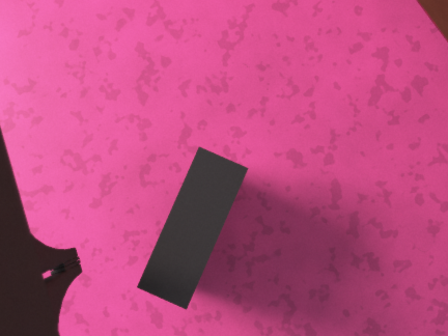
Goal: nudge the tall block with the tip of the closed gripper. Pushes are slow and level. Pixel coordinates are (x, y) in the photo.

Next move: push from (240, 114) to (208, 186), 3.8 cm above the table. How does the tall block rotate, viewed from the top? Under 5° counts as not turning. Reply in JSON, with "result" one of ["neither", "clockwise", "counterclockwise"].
{"result": "neither"}
